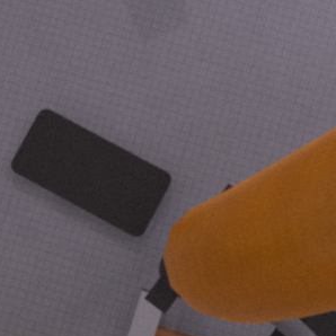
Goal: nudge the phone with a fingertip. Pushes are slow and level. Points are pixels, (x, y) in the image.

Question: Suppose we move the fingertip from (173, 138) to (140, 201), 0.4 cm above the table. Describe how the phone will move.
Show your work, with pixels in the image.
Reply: In the image, it goes mostly down.
The center of mass is at (91, 172).
The push's line passes right of the center of mass.
Pushing down, right of the center of mass, turns it clockwise.
Answer: It slides, and turns clockwise by about 25° (seen from above).
